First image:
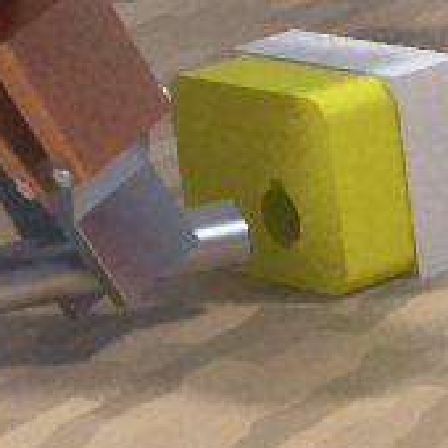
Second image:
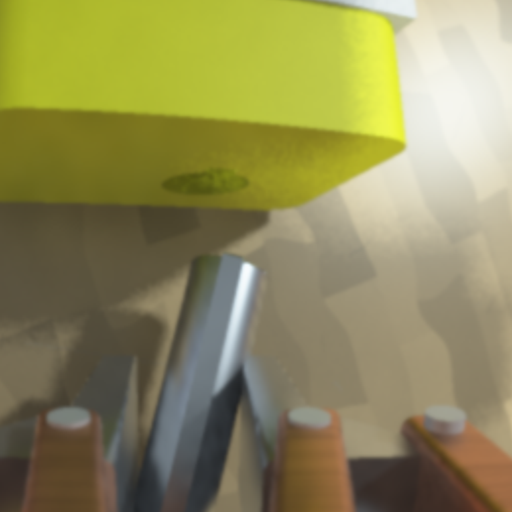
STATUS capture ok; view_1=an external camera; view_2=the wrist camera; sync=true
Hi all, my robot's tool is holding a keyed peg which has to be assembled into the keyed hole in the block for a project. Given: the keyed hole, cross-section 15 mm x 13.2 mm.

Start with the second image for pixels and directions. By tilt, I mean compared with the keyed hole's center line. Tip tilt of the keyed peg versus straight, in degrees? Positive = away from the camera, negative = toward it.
+7°
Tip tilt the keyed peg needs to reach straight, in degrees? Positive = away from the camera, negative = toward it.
-7°
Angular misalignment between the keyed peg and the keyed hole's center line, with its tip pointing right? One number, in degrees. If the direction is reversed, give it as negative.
+15
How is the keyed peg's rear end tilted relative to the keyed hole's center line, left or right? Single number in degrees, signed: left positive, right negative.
+15
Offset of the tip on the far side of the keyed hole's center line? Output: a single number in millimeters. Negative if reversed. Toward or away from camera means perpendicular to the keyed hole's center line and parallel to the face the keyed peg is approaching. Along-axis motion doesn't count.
+0.8
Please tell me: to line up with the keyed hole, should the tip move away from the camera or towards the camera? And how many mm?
Towards, 0.8 mm
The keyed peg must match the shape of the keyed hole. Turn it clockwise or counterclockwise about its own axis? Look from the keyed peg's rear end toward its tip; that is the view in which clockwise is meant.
Clockwise
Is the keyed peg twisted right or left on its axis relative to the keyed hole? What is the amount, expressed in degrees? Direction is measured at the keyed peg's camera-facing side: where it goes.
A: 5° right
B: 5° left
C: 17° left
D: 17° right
C
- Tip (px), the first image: (241, 235)
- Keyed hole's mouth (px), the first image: (281, 218)
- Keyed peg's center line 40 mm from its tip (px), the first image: (51, 273)
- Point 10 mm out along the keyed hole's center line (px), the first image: (242, 231)
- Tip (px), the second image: (230, 267)
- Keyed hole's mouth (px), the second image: (205, 184)
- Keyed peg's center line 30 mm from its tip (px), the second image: (182, 467)
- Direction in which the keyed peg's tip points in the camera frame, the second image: [0.23, -0.96, 0.17]
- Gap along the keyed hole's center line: 12.7 mm
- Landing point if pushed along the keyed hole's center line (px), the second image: (227, 184)
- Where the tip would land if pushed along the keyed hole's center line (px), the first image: (290, 219)
